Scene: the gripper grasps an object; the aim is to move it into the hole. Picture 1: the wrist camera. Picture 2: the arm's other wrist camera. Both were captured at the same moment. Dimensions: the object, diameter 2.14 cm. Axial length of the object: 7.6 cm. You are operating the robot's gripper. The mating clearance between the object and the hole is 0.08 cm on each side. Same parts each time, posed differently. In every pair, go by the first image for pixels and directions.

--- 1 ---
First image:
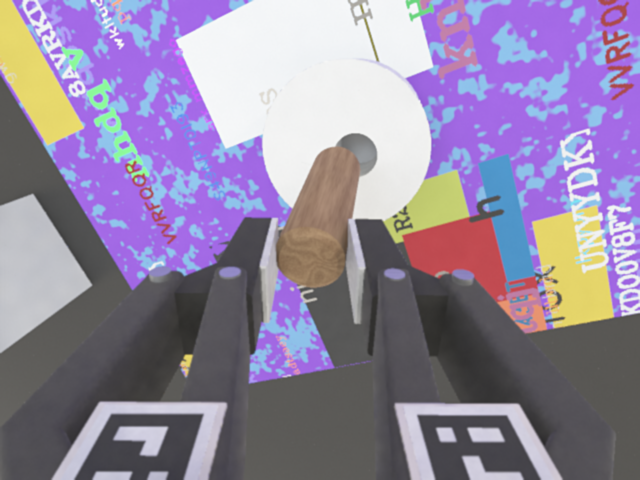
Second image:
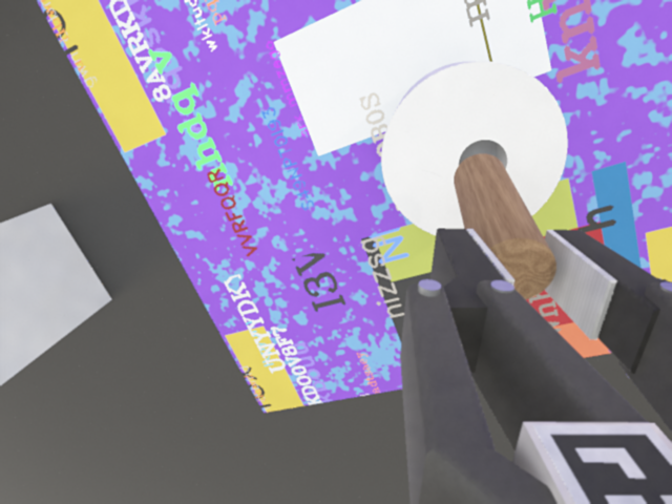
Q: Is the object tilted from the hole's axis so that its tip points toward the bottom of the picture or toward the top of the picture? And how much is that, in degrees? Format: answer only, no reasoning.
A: Up, 7°
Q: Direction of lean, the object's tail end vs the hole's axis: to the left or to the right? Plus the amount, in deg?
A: Right, 2°
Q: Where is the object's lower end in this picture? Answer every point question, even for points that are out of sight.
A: (336, 168)
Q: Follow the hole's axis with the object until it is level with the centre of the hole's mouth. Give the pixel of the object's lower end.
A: (344, 154)

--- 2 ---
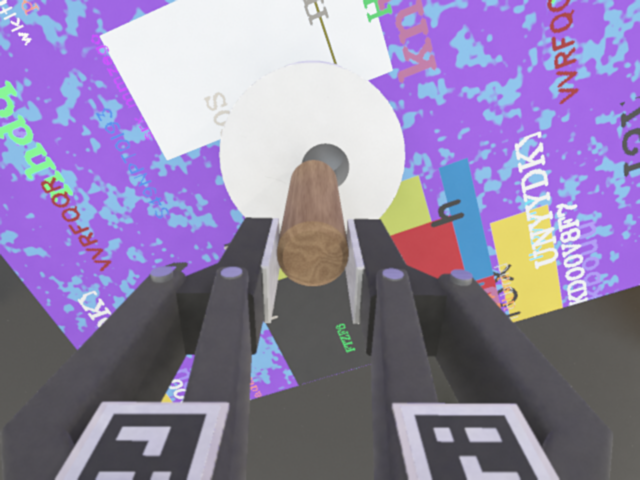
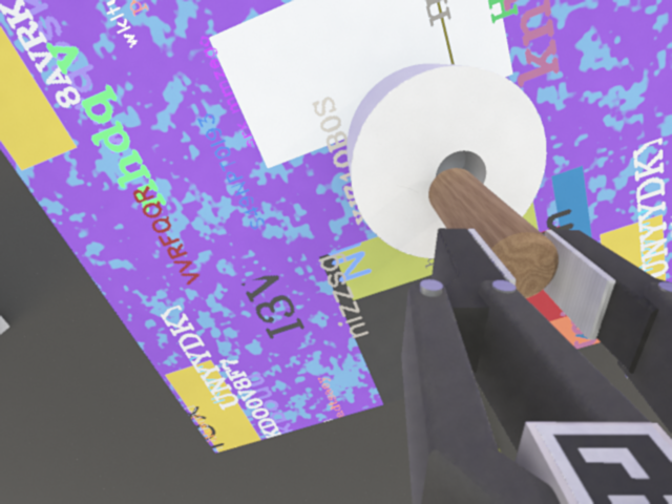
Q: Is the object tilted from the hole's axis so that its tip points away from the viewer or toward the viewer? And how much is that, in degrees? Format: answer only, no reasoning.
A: 0°
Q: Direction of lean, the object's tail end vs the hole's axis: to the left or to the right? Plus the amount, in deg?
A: 0°
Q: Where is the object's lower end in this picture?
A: (313, 182)
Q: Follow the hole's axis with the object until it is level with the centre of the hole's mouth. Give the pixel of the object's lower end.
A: (313, 177)

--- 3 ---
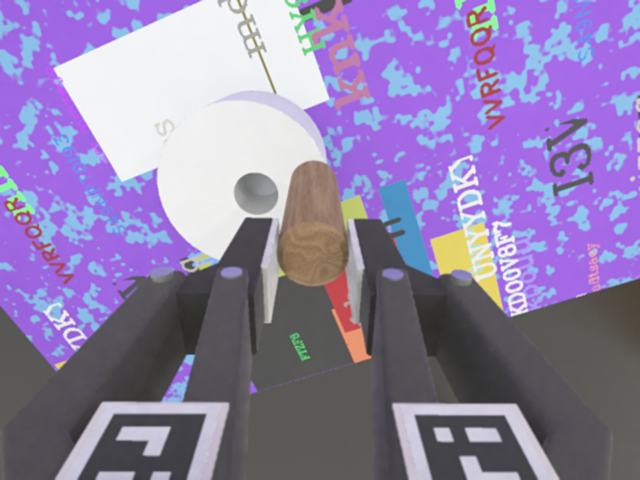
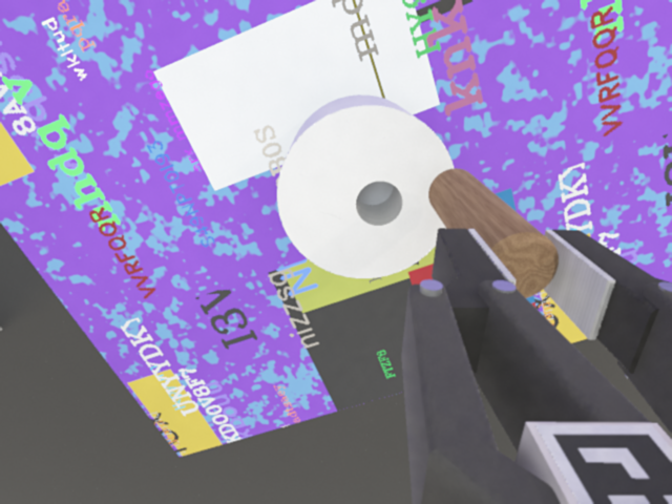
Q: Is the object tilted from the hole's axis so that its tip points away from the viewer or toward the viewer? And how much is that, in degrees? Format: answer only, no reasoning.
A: 0°
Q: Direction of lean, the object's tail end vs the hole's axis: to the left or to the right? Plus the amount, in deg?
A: 0°
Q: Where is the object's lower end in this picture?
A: (313, 182)
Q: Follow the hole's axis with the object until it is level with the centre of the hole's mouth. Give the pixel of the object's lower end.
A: (313, 172)

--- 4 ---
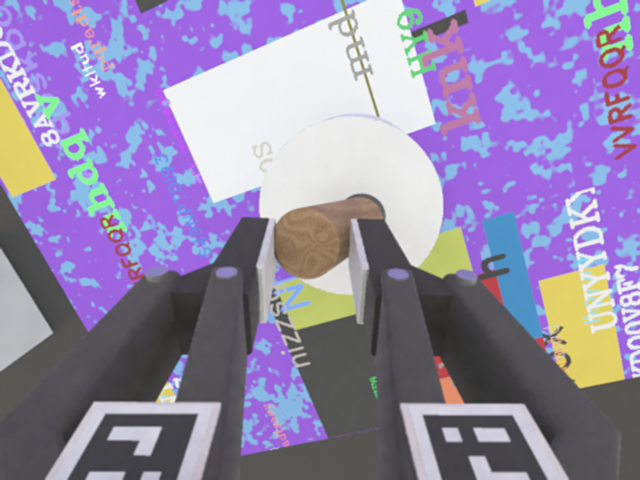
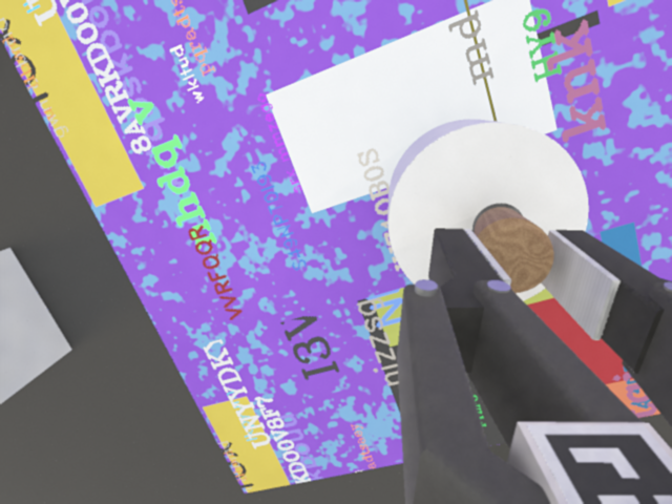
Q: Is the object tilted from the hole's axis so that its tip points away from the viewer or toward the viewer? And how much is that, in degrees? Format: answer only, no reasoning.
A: Away, 9°
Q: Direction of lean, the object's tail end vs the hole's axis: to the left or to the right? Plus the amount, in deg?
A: Left, 12°
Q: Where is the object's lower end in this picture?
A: (360, 220)
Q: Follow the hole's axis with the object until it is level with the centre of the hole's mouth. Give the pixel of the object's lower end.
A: (360, 218)

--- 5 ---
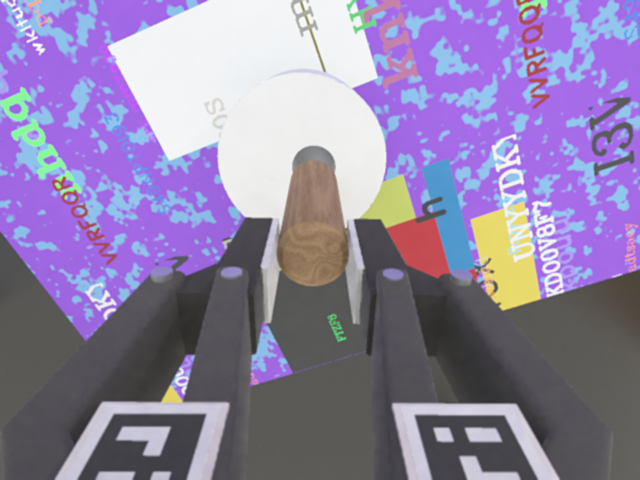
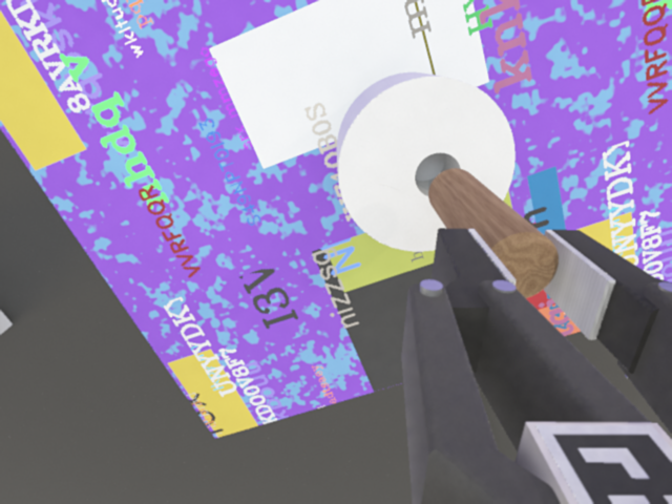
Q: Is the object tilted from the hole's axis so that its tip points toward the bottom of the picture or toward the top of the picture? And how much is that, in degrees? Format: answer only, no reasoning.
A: 0°
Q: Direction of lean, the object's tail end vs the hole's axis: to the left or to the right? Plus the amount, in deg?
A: 0°
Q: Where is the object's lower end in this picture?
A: (313, 182)
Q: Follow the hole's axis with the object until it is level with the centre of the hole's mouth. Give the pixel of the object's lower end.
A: (313, 167)

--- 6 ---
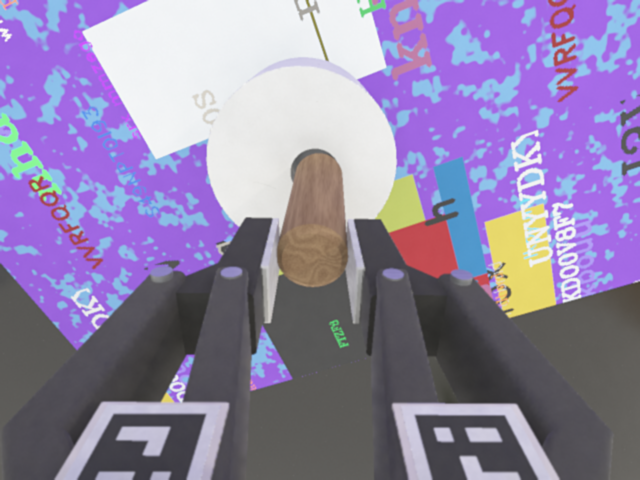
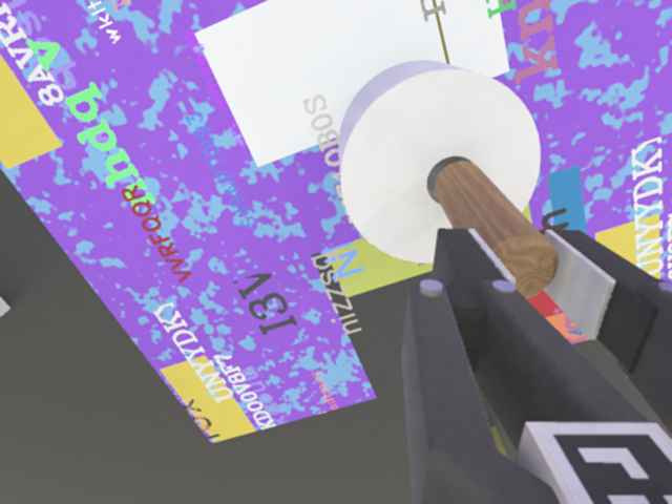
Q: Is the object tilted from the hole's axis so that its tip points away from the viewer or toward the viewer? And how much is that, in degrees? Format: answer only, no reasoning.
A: 0°
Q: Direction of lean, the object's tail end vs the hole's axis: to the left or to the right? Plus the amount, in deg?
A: Left, 2°
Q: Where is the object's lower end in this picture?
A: (319, 175)
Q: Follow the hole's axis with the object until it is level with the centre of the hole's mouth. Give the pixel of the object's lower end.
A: (319, 173)
